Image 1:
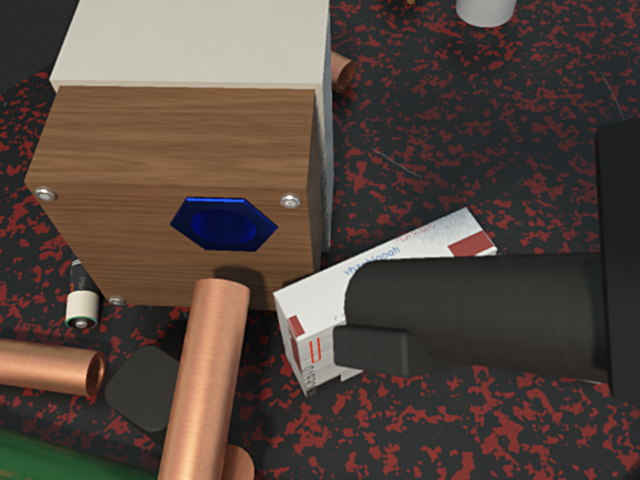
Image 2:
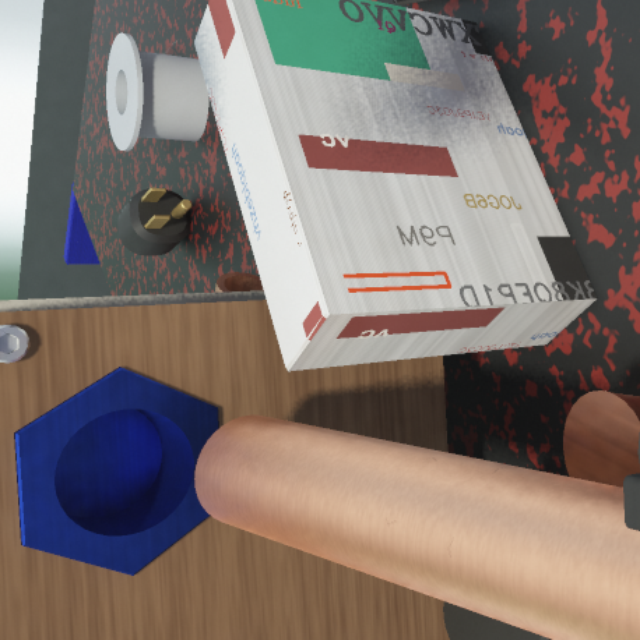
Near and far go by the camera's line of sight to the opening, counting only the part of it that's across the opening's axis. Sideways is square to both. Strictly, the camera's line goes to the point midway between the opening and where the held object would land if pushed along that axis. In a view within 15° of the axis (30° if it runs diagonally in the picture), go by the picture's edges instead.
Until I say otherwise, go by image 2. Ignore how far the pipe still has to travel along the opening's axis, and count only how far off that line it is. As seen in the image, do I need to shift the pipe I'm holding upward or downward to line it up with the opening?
downward

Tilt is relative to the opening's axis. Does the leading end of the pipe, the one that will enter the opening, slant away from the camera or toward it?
toward

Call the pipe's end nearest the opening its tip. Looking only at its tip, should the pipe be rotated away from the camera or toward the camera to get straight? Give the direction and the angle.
Away from the camera, 10°

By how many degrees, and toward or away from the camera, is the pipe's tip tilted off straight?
10 degrees, toward the camera.

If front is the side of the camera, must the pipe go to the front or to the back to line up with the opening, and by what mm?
To the front, 14.1 mm.
